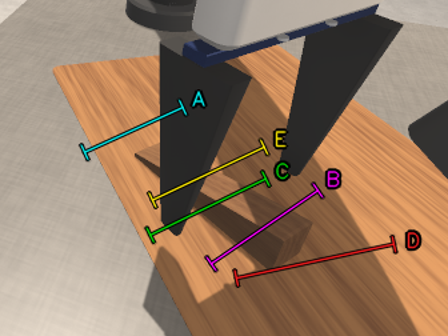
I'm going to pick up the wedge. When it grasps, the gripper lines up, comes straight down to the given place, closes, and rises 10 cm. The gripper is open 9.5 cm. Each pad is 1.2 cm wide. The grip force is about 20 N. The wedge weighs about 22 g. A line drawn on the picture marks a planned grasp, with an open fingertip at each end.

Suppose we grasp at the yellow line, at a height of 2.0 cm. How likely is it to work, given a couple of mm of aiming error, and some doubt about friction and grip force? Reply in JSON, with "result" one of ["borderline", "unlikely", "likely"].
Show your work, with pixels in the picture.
Open fingertips: (152, 200) and (264, 147)
Way in: clear.
Between the pads: nothing. They close 0.6 cm short of it.
Answer: {"result": "unlikely"}
